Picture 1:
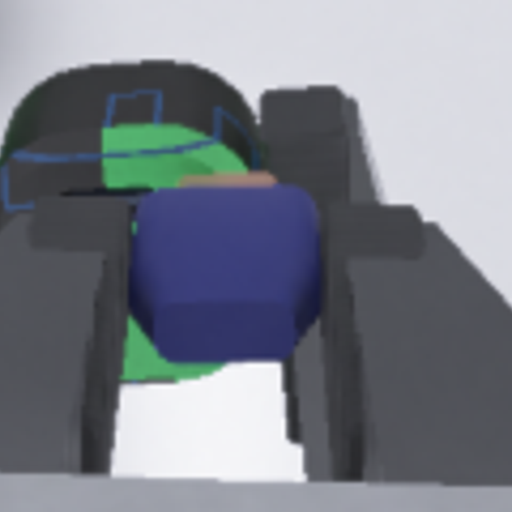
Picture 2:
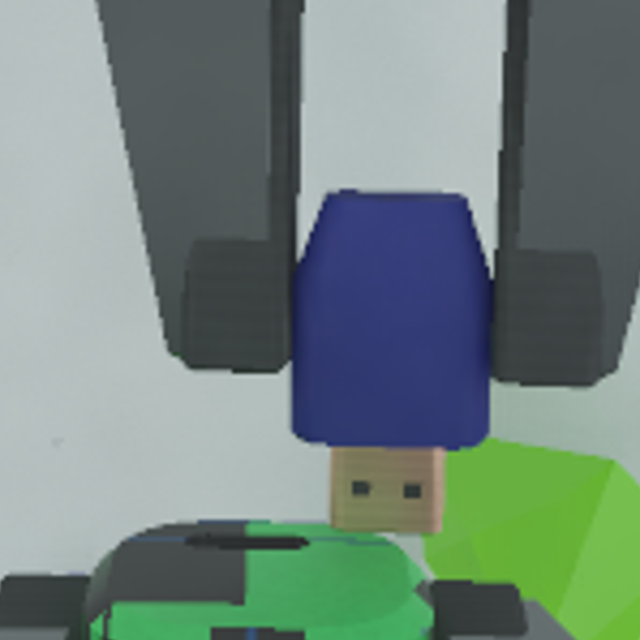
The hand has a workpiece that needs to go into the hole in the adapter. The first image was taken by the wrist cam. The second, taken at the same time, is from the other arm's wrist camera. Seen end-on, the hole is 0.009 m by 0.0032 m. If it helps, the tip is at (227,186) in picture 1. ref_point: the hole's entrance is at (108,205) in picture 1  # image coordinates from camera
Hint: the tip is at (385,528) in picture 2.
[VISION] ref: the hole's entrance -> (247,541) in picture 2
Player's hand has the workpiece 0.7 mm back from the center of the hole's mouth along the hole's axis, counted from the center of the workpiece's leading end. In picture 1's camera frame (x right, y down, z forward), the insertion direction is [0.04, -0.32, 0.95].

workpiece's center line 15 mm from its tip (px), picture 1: (225,271)
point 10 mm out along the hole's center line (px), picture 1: (99,262)
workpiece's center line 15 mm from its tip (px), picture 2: (391,326)
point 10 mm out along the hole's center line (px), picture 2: (249,407)
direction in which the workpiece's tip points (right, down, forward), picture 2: [-0.02, 0.98, 0.20]
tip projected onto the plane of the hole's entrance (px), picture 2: (384,537)
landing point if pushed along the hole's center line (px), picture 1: (227,182)

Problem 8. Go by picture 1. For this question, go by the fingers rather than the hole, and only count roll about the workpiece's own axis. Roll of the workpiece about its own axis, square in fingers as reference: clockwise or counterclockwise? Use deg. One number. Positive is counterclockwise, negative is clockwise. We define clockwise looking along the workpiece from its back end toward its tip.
3

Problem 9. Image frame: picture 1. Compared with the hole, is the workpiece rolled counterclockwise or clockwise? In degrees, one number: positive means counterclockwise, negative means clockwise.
-3

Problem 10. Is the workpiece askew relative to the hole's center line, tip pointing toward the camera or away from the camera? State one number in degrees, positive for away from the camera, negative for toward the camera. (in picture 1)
1

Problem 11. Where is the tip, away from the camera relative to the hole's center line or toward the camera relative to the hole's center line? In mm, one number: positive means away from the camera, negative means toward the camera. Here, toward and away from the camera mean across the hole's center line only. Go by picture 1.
-3

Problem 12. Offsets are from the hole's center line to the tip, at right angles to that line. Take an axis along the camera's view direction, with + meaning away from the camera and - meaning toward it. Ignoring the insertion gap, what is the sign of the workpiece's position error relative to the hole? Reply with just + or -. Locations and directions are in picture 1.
-

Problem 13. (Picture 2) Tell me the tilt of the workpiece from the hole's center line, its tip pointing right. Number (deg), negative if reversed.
0
